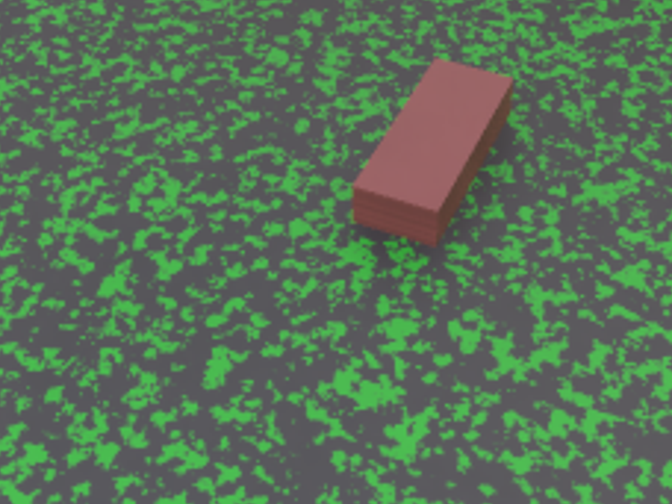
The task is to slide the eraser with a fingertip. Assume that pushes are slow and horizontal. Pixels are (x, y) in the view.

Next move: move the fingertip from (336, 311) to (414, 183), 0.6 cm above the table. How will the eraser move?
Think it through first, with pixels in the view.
In the view, it goes mostly up.
The center of mass is at (435, 147).
The push's line passes through the center of mass.
Pushing up, through the center of mass, slides it with almost no turn.
Answer: It slides along with almost no turn.
